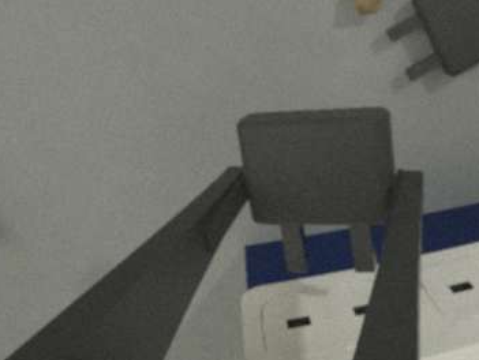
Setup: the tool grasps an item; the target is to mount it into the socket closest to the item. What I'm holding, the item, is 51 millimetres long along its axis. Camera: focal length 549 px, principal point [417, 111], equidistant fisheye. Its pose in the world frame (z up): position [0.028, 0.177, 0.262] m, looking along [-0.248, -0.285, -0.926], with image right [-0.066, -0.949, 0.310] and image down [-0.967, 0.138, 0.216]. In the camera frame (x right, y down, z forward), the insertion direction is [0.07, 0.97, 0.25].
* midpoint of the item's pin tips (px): [332, 270]
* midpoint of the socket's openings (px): [332, 316]
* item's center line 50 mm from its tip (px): [311, 118]
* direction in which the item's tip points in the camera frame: [0.07, 0.97, 0.25]
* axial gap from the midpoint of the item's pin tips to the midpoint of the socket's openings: 14.4 mm
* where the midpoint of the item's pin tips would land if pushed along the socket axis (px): [338, 307]
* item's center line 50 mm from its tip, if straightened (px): [311, 118]
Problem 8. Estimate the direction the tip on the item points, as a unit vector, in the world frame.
[-1.00, 0.00, 0.00]
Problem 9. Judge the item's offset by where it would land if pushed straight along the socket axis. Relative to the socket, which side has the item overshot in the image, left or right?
Right
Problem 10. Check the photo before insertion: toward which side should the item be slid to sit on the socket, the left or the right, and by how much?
The left, 2.4 mm
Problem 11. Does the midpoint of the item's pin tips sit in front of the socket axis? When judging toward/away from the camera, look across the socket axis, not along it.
no
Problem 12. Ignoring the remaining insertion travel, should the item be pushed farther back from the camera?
No.
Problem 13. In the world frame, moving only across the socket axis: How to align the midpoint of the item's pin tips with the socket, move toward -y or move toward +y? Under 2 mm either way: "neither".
+y
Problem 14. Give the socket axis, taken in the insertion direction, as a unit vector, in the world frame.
[-1.00, 0.00, 0.00]
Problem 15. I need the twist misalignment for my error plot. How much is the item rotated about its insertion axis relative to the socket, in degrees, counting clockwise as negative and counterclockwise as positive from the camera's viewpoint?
-23°
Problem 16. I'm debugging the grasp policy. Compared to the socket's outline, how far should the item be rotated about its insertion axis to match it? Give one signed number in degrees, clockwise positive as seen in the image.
-23°
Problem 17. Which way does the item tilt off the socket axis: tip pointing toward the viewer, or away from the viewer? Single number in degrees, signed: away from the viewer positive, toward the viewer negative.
0
